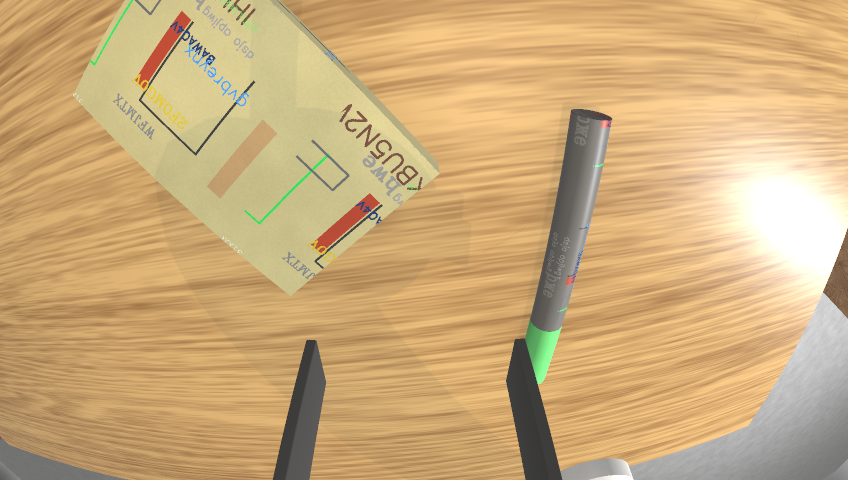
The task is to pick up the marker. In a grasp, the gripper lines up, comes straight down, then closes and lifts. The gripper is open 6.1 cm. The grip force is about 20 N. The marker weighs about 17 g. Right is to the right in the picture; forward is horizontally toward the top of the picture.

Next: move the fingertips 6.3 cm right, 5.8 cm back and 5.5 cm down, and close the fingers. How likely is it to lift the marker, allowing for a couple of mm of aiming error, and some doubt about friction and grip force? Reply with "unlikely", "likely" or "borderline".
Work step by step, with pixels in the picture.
Open fingertips: (480, 355) and (590, 348)
Their height above the table: 0.6 cm
Way in: clear.
The fingers overlap it by 1.0 cm from their tips.
Width at the pads: 1.5 cm
Once gripped, the pads press on it head-on.
Weight: about 17 g
Center of mass: (559, 270), 5.5 cm horizontally from the middle of where it's gripped
The pads can hold that.
Answer: likely

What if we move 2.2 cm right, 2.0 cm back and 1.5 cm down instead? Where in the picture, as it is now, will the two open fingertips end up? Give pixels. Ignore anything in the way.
(394, 367) and (550, 362)

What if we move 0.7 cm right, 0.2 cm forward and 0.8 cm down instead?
(345, 340) and (526, 338)
